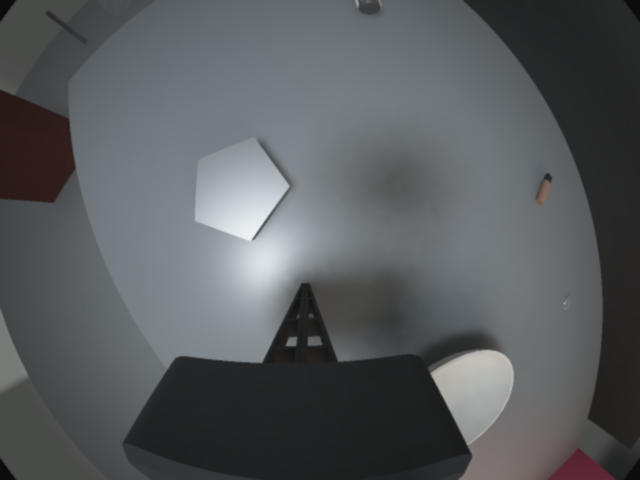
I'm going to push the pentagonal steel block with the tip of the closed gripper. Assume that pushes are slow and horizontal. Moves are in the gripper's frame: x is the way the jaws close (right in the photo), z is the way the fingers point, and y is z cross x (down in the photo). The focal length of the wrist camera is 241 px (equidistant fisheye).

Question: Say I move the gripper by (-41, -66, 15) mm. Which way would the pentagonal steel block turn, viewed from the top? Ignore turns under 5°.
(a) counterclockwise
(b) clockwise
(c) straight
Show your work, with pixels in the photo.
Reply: The push goes from (306, 289) to (247, 202).
In the photo, it goes mostly up.
The center of mass is at (237, 188).
The push's line passes through the center of mass.
Pushing up, through the center of mass, slides it with almost no turn.
Answer: c

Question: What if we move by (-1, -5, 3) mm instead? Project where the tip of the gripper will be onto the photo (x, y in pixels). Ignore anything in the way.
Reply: (304, 282)

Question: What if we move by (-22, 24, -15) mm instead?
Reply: (278, 327)

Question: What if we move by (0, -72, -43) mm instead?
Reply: (295, 197)
